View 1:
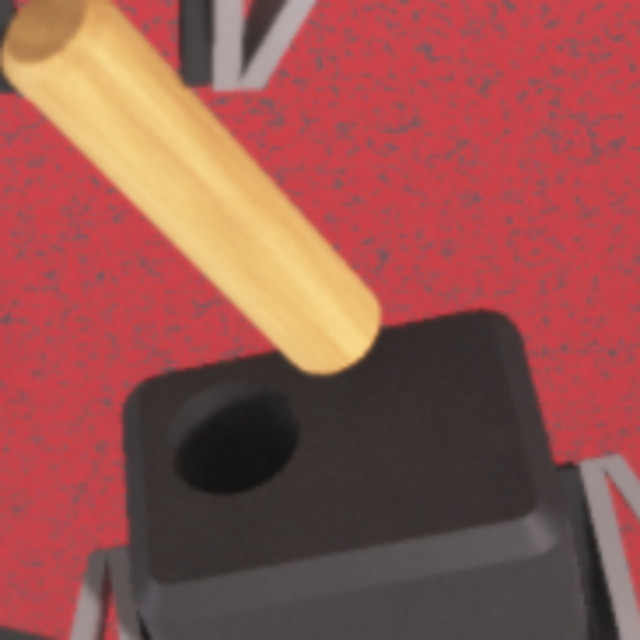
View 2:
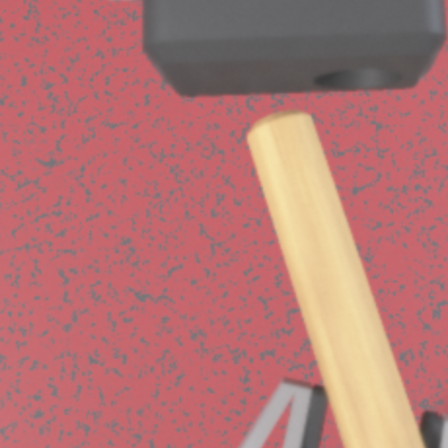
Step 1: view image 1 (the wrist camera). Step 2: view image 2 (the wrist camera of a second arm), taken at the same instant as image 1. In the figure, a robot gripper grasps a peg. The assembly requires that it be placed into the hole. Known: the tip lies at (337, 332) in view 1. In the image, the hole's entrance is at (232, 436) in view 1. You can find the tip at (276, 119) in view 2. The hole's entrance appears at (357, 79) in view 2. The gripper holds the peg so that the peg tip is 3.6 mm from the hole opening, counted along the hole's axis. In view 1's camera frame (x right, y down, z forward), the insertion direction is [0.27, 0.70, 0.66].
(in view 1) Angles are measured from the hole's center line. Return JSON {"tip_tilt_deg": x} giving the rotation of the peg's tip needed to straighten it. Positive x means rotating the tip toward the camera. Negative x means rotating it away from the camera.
{"tip_tilt_deg": 3}
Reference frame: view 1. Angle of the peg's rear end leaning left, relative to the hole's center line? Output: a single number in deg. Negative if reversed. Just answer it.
17
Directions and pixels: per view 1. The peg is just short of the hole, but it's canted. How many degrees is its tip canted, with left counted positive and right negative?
-17°
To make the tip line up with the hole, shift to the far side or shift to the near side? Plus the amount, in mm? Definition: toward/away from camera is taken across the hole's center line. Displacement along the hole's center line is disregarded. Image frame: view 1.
3.7 mm to the near side
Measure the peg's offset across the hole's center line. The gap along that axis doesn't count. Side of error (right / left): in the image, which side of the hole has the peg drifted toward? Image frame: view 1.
Right
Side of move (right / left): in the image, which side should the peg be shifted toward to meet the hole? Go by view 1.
Left
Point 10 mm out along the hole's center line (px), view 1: (202, 359)
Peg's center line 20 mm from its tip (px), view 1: (216, 204)
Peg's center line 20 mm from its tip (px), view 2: (328, 279)
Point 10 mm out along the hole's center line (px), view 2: (361, 163)
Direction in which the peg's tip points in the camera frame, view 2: [-0.31, -0.88, 0.36]
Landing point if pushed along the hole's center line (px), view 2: (275, 90)
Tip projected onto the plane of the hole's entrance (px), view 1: (345, 360)
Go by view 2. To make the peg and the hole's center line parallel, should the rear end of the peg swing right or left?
Left
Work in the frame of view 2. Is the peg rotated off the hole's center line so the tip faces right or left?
Left
